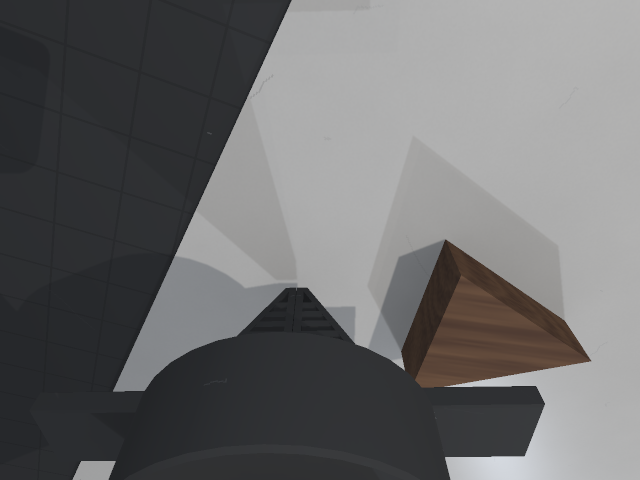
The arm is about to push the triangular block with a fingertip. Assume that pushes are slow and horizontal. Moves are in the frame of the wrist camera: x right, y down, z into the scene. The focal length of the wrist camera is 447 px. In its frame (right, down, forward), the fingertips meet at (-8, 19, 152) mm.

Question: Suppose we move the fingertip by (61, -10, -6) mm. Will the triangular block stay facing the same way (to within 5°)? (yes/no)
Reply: no

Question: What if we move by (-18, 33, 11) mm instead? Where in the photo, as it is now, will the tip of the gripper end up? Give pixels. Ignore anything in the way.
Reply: (248, 382)

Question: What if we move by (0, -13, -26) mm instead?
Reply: (292, 260)

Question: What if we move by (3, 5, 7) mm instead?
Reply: (306, 307)

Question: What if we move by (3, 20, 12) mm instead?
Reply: (307, 347)
